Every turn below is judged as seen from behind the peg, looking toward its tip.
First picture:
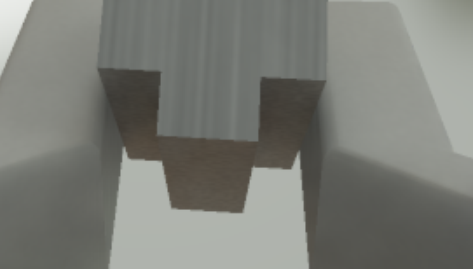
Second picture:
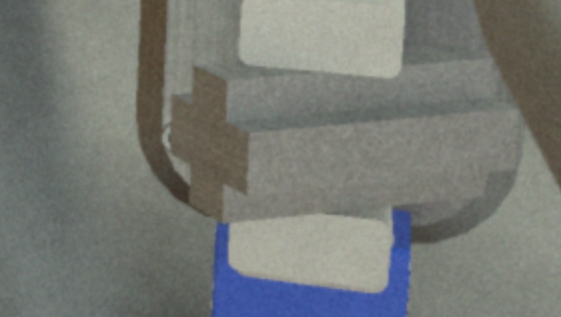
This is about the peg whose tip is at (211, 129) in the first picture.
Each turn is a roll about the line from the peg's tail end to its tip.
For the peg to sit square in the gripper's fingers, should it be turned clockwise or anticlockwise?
anticlockwise
